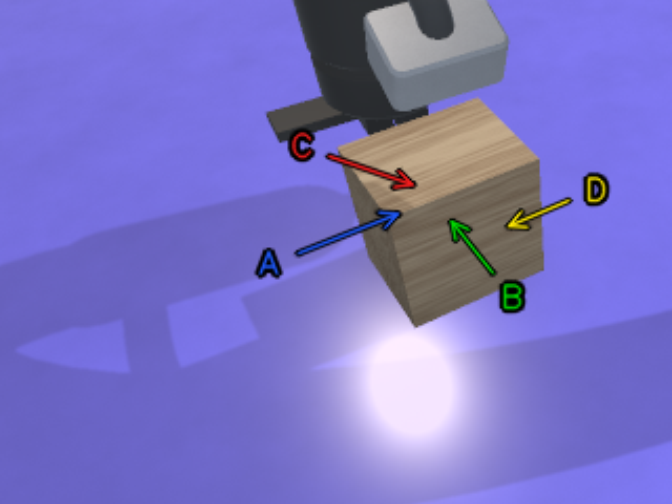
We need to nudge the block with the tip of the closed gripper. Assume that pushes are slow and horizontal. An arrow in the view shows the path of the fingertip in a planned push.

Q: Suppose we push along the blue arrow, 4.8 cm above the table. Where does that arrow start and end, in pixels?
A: From [298, 253] to [397, 214]

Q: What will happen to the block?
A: It slides along with almost no turn.
